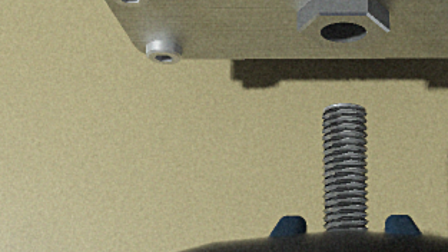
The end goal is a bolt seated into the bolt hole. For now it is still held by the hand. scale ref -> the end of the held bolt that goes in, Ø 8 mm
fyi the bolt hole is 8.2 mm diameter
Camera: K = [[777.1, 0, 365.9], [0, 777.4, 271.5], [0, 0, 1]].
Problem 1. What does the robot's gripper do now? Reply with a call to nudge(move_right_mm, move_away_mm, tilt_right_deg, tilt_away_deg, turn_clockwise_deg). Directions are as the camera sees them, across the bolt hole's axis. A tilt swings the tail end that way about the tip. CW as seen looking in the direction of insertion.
nudge(0.0, 0.0, 0, 0, 0)
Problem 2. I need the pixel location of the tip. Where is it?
(344, 110)
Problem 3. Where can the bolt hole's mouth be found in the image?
(343, 32)
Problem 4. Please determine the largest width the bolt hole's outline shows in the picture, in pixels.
46 px
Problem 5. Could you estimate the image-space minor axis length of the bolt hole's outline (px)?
20 px
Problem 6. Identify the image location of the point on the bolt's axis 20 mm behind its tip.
(345, 223)
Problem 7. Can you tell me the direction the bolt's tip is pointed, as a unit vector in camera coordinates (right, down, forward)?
[-0.02, -0.99, 0.13]
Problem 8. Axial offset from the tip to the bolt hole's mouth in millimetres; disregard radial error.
14.2 mm
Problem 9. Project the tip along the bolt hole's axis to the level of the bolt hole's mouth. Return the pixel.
(343, 32)
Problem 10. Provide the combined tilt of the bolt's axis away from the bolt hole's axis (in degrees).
0.0°
